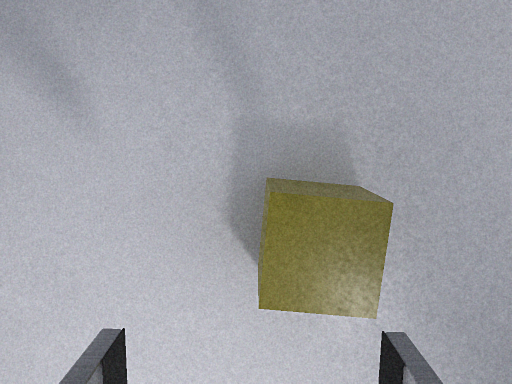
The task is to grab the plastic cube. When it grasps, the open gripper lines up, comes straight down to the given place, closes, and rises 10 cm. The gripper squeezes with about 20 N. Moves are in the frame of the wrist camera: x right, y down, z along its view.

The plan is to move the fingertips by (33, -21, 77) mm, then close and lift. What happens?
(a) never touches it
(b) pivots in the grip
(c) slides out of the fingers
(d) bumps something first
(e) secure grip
e

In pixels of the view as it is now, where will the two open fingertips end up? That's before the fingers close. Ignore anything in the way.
(247, 246) and (395, 248)

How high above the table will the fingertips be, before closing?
51 mm

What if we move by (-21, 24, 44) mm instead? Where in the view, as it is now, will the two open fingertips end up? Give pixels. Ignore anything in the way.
(112, 369) and (292, 371)

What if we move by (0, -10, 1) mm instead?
(127, 321) and (378, 324)
